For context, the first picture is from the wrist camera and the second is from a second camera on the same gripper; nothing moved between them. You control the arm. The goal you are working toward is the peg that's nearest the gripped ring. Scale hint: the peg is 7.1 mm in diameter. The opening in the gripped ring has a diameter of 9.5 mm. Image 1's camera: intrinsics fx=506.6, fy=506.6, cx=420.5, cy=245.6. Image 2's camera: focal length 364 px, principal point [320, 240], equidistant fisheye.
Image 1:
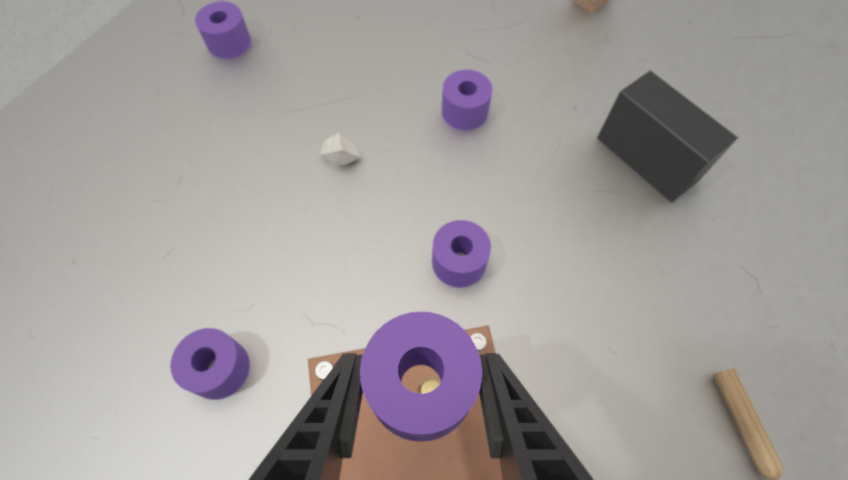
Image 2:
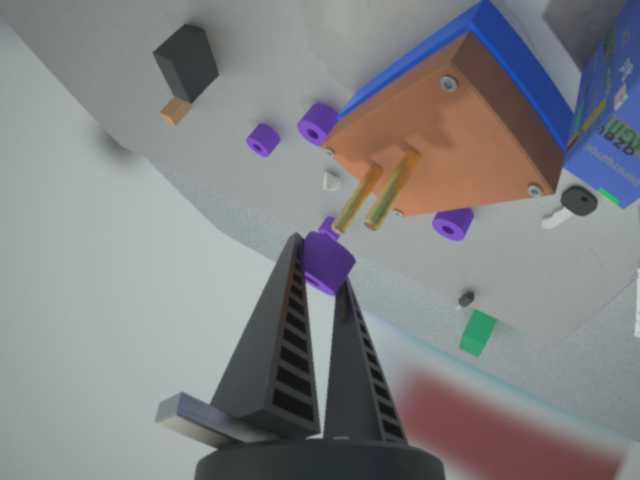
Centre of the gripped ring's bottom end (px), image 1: [421, 385]
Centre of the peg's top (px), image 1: [431, 391]
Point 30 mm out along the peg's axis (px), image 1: [434, 364]
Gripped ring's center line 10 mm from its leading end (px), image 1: [421, 377]
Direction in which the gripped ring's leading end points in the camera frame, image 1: [0.00, 0.43, 0.90]
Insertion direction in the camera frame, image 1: [0.00, 0.43, 0.90]
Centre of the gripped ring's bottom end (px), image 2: [332, 247]
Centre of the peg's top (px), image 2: [336, 231]
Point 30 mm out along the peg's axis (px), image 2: [300, 287]
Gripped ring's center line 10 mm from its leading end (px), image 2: [320, 266]
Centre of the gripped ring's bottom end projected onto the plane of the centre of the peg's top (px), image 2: [340, 234]
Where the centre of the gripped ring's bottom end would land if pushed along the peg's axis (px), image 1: [421, 390]
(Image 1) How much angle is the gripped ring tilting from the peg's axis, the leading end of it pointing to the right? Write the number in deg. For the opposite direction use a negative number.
0
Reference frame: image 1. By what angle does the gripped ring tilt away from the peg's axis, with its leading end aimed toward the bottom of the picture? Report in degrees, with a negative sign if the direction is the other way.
0
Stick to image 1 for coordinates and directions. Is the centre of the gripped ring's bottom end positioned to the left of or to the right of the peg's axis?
Left
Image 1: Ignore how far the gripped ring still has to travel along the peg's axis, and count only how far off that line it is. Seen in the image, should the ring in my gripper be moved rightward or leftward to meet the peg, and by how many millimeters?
Rightward, 2.7 mm
